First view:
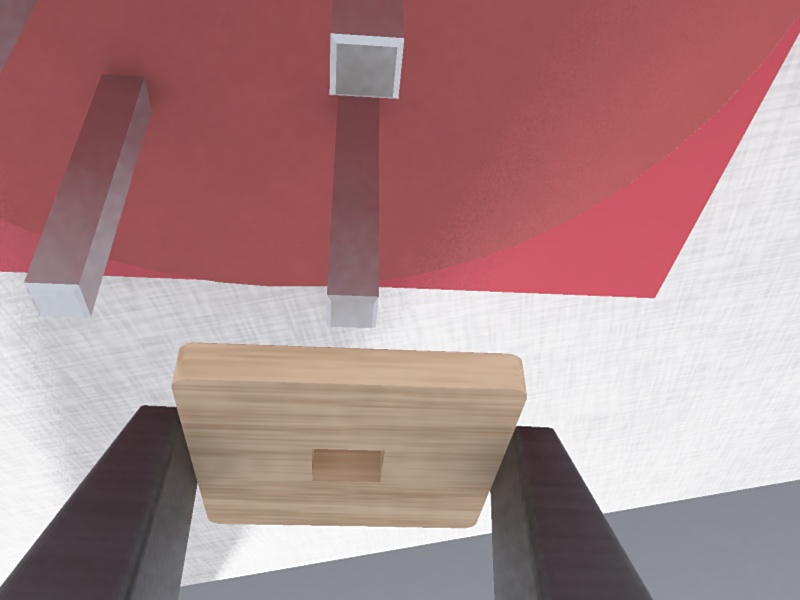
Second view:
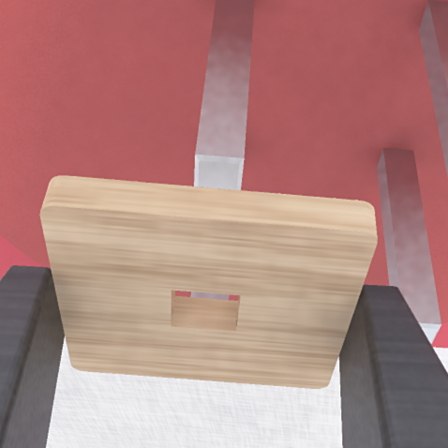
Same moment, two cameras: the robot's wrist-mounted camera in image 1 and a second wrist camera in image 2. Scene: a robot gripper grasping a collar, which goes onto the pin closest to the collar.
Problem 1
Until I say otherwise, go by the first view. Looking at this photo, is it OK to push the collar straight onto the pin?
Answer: Yes. It's lined up and straight, so slide it straight on.
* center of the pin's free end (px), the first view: (351, 315)
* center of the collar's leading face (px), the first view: (348, 431)
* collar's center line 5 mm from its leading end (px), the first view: (347, 464)
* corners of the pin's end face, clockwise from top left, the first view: (331, 301), (374, 302), (371, 328), (330, 326)
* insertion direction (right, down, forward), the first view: [-0.02, -0.78, 0.62]
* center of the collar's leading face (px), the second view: (207, 280)
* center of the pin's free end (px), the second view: (218, 175)
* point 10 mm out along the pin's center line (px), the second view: (213, 222)
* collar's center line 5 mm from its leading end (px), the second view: (204, 309)
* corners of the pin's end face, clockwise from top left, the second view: (198, 160), (239, 164), (236, 190), (197, 187)
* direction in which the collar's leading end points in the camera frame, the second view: [0.04, -0.73, 0.69]
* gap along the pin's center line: 20.7 mm
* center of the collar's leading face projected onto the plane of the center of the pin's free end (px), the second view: (218, 176)
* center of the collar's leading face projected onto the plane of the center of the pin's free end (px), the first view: (352, 314)
